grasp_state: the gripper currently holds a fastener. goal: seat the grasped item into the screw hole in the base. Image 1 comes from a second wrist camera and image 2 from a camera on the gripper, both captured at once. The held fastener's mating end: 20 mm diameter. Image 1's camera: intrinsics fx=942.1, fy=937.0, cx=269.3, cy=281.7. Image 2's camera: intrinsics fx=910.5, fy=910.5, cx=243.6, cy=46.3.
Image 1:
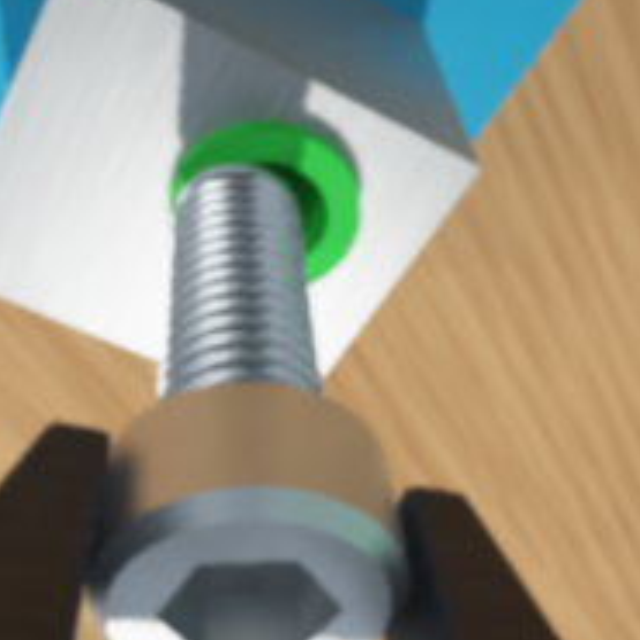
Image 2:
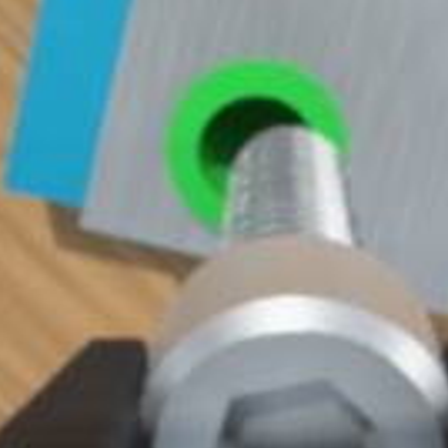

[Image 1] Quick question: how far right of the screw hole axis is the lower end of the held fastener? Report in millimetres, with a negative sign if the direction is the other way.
-4.6
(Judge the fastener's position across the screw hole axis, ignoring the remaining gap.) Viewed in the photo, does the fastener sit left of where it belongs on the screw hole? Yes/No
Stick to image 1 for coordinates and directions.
Yes
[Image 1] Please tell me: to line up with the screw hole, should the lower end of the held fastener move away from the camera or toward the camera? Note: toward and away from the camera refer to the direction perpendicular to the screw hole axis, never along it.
Away
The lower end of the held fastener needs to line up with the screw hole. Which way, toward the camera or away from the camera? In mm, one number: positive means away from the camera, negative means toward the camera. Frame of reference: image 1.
3.8
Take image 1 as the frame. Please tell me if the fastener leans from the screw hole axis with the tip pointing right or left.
Left
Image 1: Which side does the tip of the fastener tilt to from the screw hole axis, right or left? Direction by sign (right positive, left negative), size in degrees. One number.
-2
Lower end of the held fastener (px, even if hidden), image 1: (235, 217)
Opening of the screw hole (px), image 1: (264, 218)
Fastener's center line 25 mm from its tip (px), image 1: (239, 316)
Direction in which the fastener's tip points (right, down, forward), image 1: [-0.05, -0.59, 0.81]
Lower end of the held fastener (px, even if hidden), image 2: (288, 179)
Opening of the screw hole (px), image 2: (256, 152)
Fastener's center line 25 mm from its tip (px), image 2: (291, 245)
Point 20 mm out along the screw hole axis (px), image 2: (258, 197)
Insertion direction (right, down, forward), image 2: [0.00, -0.23, 0.97]
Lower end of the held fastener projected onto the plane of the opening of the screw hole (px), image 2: (287, 167)
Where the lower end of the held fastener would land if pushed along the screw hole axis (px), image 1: (236, 197)
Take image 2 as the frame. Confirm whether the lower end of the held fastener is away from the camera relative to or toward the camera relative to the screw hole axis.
Away
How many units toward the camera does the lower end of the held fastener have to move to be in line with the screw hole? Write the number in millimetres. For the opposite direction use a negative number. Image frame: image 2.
3.2
